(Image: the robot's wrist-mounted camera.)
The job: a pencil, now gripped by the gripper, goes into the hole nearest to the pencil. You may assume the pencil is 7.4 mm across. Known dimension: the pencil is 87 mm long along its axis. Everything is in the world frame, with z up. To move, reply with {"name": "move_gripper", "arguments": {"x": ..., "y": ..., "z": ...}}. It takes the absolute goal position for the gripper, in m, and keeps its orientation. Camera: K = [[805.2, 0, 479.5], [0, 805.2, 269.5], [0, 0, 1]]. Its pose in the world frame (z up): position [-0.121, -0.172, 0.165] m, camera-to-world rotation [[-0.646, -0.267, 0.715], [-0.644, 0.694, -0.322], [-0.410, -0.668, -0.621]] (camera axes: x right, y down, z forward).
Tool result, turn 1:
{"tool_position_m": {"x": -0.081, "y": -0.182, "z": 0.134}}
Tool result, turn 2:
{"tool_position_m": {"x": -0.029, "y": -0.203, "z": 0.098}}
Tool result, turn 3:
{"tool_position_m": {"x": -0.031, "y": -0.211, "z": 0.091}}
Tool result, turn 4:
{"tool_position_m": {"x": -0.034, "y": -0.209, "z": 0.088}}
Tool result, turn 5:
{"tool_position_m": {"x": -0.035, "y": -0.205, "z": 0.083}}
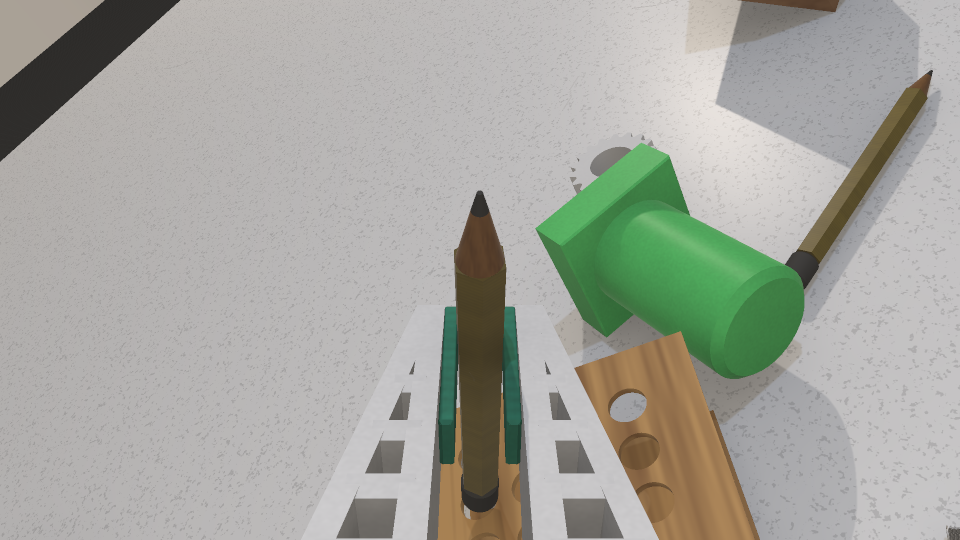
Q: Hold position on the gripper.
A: {"name": "move_gripper", "arguments": {"x": -0.035, "y": -0.205, "z": 0.083}}
